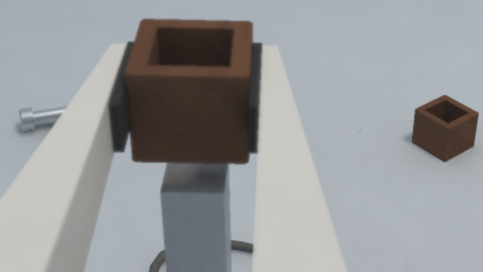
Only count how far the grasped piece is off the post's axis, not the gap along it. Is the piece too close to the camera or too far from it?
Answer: Too far
